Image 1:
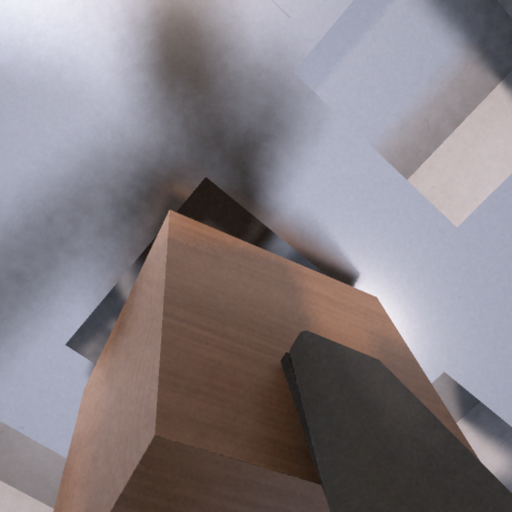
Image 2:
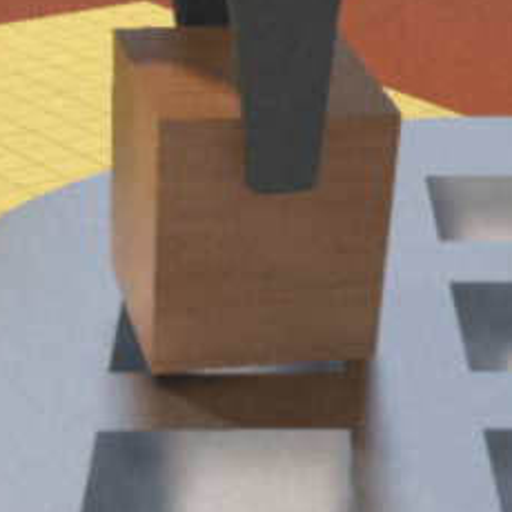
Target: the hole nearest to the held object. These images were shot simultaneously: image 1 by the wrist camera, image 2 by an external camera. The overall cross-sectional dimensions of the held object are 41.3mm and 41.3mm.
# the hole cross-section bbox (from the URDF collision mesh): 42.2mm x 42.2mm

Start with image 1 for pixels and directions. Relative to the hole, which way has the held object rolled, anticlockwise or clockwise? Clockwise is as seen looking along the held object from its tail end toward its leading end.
Anticlockwise

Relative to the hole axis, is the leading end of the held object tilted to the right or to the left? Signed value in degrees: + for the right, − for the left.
1

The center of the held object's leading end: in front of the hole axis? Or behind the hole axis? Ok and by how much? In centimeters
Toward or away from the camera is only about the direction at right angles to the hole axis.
0.17 cm behind

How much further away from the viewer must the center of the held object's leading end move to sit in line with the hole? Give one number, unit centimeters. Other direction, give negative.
-0.17

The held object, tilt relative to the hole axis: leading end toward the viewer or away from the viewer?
Toward

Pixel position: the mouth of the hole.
(219, 328)

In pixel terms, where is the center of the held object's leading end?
(226, 344)

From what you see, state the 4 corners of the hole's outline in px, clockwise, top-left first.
(205, 176), (371, 312), (231, 450), (65, 344)

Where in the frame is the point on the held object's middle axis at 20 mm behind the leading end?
(235, 424)

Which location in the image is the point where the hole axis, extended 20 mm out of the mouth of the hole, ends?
(228, 390)

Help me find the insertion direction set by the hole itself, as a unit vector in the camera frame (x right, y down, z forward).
[-0.07, -0.35, 0.93]

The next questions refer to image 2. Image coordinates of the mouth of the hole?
(229, 324)

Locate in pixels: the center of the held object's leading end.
(239, 309)

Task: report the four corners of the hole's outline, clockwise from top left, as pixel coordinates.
(125, 281), (337, 281), (345, 372), (107, 372)

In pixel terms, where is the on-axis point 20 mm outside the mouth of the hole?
(227, 224)

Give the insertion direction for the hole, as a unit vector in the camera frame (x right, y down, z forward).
[-0.03, 0.88, 0.47]

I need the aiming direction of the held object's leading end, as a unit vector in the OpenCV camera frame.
[-0.11, 0.83, 0.55]

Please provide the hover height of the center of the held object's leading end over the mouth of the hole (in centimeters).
0.33

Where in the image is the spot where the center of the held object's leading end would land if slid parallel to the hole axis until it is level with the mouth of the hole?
(239, 325)

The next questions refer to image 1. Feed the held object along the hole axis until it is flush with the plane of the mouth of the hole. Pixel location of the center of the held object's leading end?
(224, 335)
